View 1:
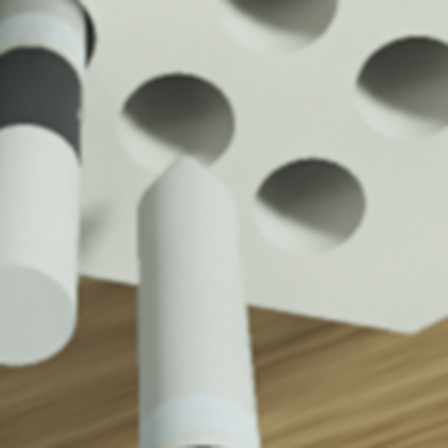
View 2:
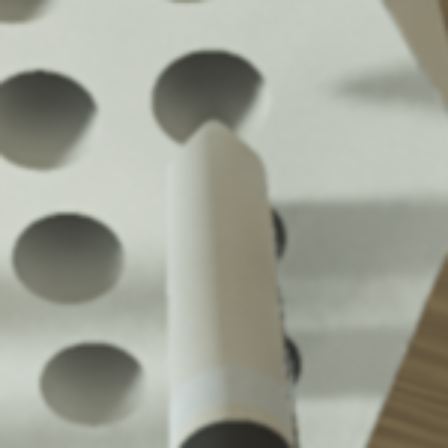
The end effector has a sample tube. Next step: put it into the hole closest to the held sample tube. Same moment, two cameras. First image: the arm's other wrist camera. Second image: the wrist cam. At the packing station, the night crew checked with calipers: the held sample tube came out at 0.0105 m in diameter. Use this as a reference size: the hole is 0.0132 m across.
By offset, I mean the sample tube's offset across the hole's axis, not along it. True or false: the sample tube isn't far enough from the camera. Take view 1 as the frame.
False
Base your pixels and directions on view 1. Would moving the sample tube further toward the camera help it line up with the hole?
Yes
